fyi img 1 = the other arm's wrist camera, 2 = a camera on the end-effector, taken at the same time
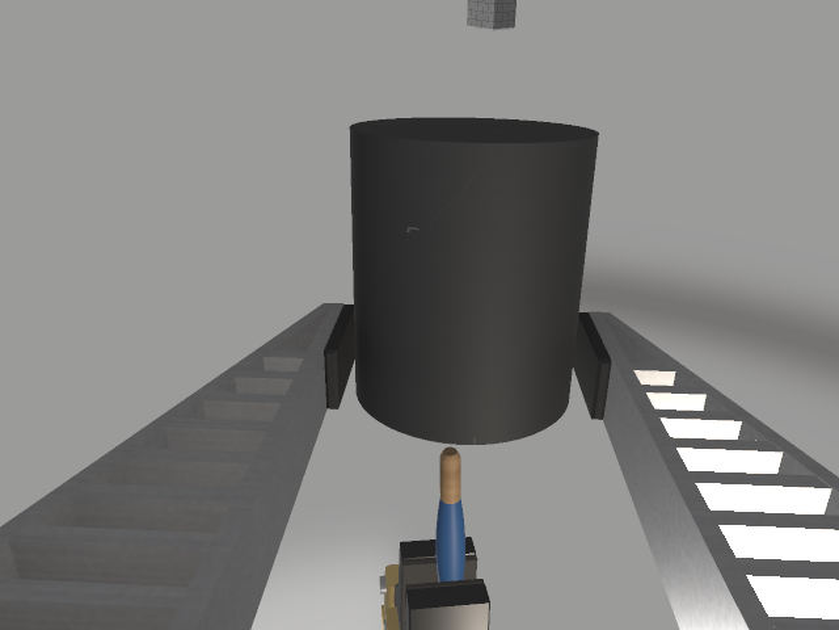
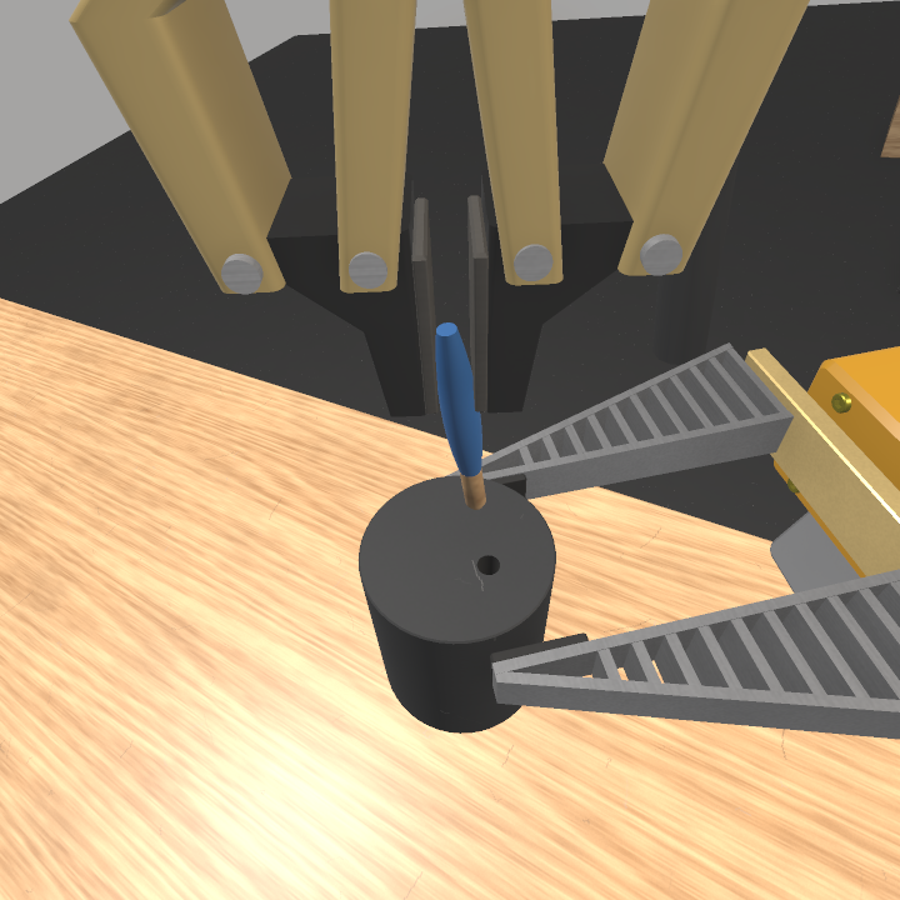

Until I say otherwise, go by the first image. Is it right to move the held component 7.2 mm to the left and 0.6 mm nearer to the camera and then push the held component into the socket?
No. That move goes the wrong way. Swing the held component's tail end 6.0° nearer to the camera, pivoting on its tip. Move the held component 7.2 mm to the right and 0.6 mm nearer to the camera. Then push it straight in.
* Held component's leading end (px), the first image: (450, 451)
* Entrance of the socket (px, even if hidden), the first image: (489, 402)
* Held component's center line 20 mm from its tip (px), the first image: (450, 525)
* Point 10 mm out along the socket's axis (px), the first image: (486, 447)
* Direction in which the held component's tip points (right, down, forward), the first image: [-0.02, -0.89, -0.46]
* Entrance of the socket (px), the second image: (488, 565)
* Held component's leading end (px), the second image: (476, 504)
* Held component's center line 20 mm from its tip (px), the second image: (465, 440)
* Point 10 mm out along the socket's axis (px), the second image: (489, 537)
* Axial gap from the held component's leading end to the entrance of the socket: 11.9 mm
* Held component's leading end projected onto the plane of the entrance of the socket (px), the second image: (476, 538)
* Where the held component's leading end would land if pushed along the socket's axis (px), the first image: (452, 399)

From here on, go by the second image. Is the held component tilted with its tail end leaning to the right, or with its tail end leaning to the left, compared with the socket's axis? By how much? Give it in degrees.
Left, 5.2°

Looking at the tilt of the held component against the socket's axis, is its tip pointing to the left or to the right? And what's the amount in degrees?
Right, 5.2°

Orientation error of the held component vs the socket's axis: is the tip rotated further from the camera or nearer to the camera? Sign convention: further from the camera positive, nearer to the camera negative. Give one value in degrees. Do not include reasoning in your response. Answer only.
3.3

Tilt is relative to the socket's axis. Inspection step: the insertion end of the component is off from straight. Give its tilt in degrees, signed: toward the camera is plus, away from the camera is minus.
-3.3°
